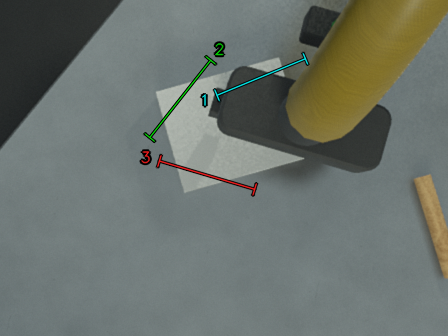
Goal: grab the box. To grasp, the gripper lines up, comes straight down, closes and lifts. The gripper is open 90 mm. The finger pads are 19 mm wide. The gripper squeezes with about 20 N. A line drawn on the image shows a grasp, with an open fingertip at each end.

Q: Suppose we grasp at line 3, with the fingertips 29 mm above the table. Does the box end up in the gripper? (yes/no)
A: no
